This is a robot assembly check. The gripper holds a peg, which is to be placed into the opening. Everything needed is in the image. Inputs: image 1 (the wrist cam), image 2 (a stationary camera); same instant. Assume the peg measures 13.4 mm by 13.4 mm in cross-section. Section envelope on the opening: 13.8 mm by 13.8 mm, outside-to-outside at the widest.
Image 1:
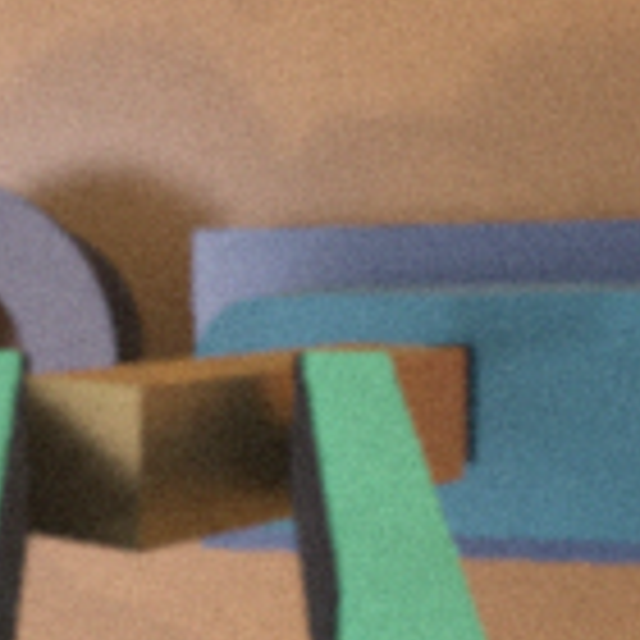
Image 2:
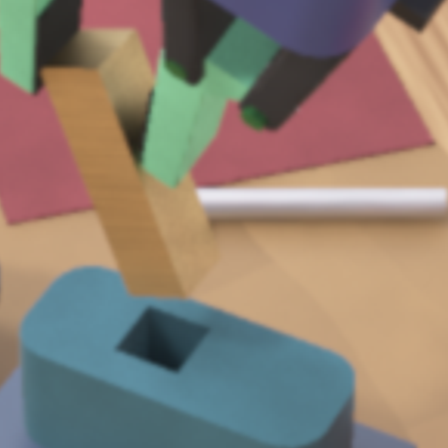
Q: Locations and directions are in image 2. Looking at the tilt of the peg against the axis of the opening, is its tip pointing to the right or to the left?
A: Right

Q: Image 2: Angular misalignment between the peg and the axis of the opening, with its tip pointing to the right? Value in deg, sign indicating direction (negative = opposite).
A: +18

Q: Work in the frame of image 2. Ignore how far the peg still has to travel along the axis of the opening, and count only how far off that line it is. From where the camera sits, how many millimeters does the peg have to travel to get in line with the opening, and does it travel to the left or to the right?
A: 2.5 mm, to the left

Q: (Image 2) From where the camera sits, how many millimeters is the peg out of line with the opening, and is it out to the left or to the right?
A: 2.5 mm, to the right

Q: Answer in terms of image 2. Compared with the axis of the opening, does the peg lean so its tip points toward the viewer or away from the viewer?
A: Toward
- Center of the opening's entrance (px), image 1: (417, 404)
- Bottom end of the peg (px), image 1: (408, 409)
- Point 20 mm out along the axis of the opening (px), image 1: (382, 425)
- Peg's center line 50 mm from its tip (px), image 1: (85, 461)
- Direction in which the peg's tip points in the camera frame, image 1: [0.64, -0.03, 0.77]
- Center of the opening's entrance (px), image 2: (162, 339)
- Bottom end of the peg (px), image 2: (175, 276)
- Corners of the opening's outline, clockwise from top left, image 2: (148, 305), (211, 328), (177, 373), (114, 349)
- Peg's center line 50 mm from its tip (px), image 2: (89, 52)
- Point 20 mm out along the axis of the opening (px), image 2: (162, 262)
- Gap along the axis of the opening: 0.0164 m
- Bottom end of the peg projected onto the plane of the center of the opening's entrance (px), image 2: (175, 338)
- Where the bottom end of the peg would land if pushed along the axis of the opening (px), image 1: (435, 392)
